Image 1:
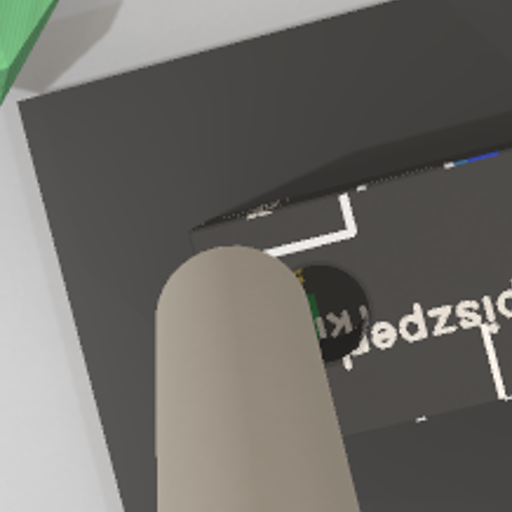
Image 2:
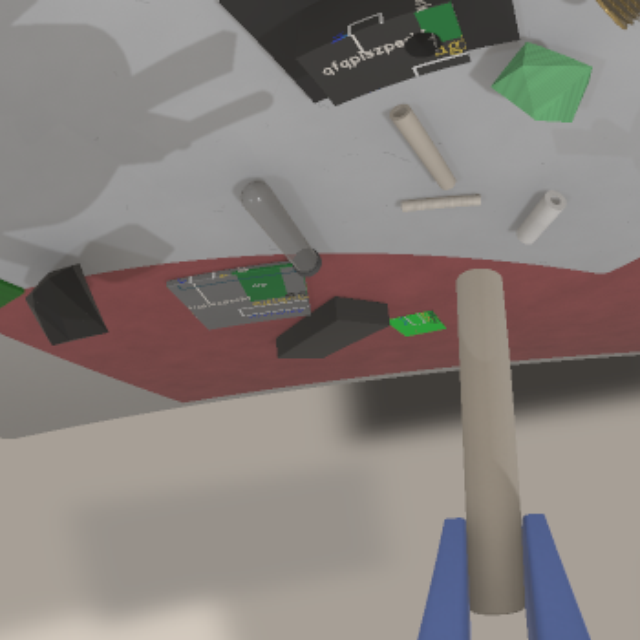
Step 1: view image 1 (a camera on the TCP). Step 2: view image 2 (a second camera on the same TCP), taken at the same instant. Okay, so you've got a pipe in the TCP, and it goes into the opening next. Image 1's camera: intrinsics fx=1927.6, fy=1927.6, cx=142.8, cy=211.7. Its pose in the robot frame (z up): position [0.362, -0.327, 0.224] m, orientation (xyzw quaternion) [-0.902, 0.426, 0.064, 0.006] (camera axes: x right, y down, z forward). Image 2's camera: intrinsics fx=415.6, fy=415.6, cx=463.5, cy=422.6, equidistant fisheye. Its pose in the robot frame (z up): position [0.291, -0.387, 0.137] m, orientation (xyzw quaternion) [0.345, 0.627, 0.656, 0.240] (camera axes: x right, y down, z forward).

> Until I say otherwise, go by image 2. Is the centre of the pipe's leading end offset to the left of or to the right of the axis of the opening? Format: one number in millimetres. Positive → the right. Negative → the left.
2.4
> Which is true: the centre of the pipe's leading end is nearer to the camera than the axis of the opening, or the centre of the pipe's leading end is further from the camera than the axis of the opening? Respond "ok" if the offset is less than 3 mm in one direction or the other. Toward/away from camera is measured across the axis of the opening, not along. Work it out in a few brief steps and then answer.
Tip at (479, 281), opening at (423, 46)
Gap along the axis ≈ 71.3 mm
Pushed straight in, it lands at (436, 61)
Its miss has a component of 17.6 px further from the camera
Scale that way ≈ 2.57 px/mm
Offset = 17.6 / 2.57 = 6.8 mm
Final answer: further
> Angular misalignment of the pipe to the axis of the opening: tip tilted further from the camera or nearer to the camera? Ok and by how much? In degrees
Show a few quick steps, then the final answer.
If it were straight, the pipe would be seen about 70° from end-on
It's seen about 56° from end-on
Its rear end leans 70 - 56 = 14° nearer to the camera, so its tip points further from the camera
Final answer: further, 14°
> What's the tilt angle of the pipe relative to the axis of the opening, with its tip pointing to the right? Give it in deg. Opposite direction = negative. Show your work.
Tip at (479, 281)
50 mm back along its center line: (494, 535)
If it were straight, that would be at (517, 525)
The difference has a component of 23.7 px to the left
At about 5.39 px/mm, that's 23.7 / 5.39 = 4.4 mm
Its rear end leans asin(4.4 / 50) = 5° that way, so its tip points to the right
Final answer: 5
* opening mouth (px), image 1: (320, 314)
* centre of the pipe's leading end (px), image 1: (233, 319)
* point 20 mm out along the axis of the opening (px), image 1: (313, 336)
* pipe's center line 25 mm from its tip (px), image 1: (253, 484)
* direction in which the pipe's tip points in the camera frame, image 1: [0.00, -0.27, 0.96]
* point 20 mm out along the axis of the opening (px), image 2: (432, 89)
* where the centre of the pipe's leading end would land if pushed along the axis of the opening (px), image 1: (287, 247)
